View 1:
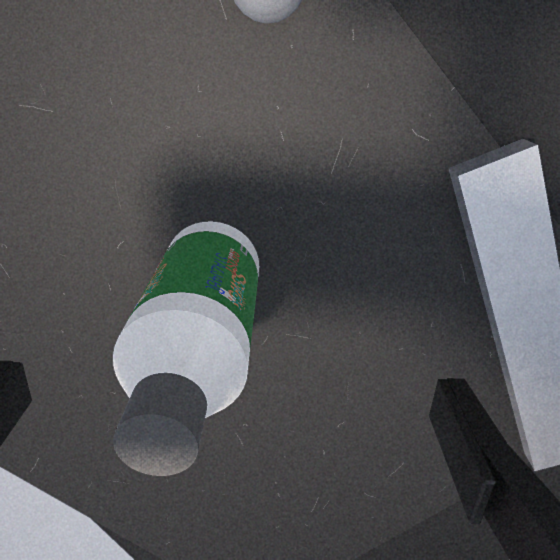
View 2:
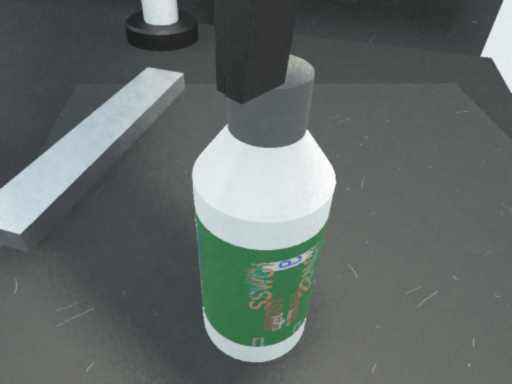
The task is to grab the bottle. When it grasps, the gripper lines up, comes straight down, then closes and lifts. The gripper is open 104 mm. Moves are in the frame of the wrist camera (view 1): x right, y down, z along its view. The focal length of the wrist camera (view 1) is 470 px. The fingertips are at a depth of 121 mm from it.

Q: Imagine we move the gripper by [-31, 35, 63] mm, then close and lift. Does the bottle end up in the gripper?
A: No

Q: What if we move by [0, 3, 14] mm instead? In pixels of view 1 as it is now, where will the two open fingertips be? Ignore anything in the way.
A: [53, 382] and [417, 396]

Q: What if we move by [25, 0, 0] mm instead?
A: [127, 381] and [530, 397]

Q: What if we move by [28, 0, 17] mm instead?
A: [155, 368] and [509, 382]

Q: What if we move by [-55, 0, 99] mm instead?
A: [23, 335] and [245, 344]

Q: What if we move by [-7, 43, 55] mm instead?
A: [88, 465] and [365, 475]

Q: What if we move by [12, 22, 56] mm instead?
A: [139, 408] and [415, 419]

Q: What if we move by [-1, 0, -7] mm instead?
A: [7, 387] and [437, 404]
